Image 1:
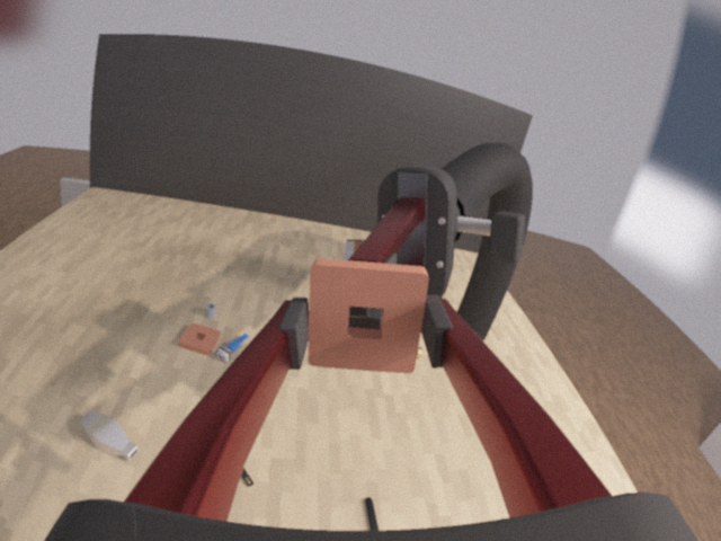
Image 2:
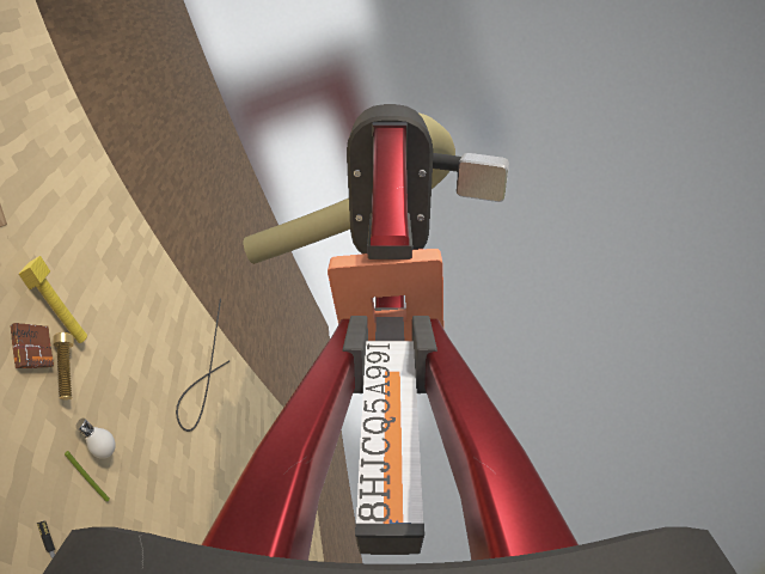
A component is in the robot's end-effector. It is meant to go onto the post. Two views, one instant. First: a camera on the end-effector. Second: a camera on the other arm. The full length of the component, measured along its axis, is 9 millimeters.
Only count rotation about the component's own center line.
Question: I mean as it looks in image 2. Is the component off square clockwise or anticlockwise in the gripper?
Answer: anticlockwise

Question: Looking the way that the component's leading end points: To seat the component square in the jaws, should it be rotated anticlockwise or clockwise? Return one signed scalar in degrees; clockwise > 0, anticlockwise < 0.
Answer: -5

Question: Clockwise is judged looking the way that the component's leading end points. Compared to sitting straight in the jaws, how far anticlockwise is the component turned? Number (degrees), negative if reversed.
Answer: -5

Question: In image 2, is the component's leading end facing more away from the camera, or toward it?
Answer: toward
